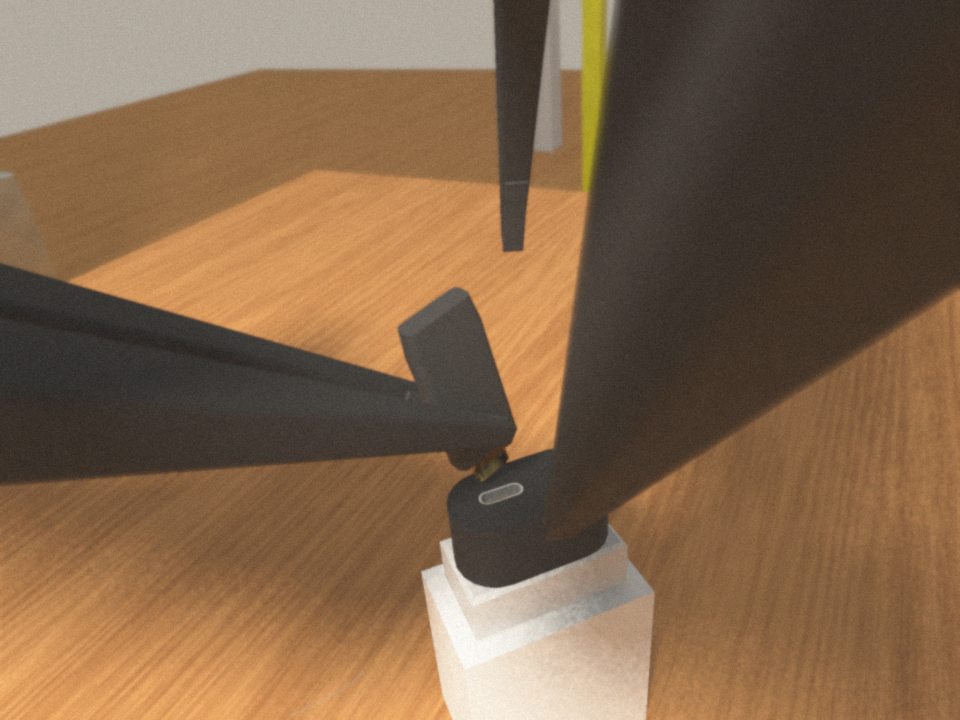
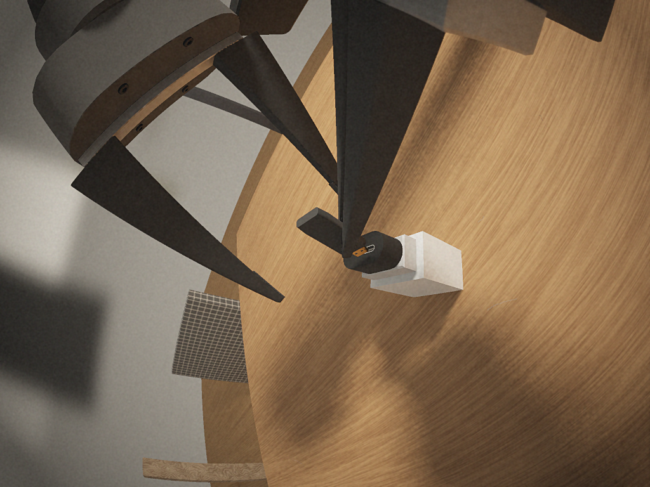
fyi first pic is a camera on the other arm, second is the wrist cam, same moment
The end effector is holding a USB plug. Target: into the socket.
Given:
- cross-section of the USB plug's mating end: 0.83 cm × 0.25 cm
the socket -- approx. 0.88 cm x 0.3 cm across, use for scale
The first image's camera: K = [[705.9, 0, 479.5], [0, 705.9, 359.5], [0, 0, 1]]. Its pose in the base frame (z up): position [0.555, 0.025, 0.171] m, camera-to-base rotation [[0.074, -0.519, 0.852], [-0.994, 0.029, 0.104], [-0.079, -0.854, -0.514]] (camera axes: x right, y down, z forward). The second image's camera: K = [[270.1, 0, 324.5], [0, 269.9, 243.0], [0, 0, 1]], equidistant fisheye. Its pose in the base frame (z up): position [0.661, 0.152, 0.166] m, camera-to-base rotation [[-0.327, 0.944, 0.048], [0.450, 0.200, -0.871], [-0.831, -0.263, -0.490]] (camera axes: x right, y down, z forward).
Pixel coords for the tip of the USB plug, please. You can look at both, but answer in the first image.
x=492, y=468

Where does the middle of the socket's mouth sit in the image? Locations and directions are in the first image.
x=501, y=493

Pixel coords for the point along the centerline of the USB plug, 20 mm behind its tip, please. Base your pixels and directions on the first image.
x=466, y=399

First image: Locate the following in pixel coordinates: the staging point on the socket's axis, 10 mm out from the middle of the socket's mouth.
x=497, y=454

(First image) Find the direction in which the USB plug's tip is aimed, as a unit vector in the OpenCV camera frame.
[0.25, 0.73, 0.64]

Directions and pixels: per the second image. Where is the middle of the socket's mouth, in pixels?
x=368, y=249

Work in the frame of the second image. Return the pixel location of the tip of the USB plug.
x=362, y=252

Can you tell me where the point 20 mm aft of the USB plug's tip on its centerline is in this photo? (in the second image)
x=338, y=237

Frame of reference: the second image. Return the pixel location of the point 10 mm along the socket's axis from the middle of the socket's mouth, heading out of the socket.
x=354, y=244

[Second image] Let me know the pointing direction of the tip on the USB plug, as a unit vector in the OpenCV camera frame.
[0.67, 0.39, 0.62]

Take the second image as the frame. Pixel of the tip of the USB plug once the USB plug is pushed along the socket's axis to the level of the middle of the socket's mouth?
x=368, y=254

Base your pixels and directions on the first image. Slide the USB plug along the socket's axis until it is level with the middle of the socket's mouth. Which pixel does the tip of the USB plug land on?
x=494, y=484

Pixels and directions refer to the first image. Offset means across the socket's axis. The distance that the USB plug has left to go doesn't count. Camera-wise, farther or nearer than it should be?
Farther

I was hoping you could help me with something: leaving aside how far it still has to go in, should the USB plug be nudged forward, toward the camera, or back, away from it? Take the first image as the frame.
forward

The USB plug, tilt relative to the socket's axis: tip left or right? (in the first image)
right

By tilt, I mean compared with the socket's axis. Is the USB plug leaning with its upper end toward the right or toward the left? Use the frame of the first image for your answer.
Its upper end is leaning toward the left.

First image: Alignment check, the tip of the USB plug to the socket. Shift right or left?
right

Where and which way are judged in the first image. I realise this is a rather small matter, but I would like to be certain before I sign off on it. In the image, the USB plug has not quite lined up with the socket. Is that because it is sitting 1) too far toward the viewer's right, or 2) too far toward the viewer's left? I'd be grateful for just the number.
2

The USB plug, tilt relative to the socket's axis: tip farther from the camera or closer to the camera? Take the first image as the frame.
farther

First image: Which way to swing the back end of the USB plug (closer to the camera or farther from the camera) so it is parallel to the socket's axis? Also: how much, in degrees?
9° farther

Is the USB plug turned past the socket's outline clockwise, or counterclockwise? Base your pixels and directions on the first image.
counterclockwise

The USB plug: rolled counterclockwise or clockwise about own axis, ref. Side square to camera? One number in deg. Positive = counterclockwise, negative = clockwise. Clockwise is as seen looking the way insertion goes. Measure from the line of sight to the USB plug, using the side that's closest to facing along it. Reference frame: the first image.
+25

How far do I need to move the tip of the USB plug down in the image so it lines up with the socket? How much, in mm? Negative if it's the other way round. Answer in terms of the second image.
-3

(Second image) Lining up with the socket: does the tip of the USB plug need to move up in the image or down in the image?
up
